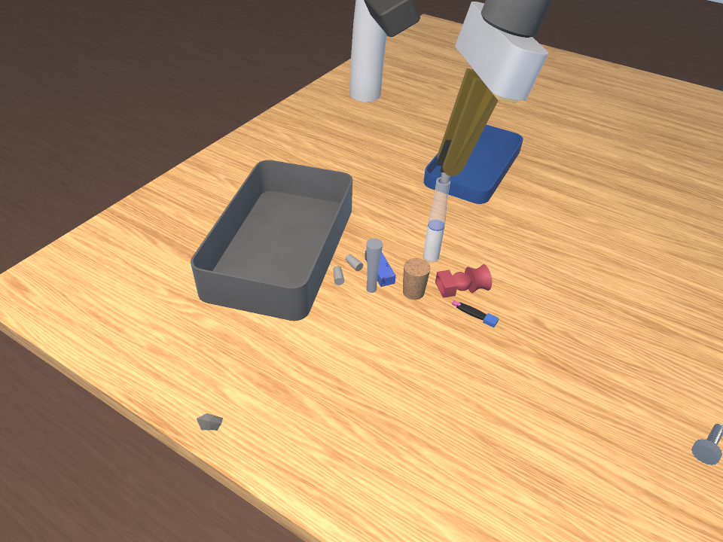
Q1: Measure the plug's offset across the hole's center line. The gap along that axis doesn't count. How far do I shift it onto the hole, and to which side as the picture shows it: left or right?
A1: 2.0 mm to the left

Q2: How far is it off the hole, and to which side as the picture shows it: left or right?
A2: 2.0 mm to the right
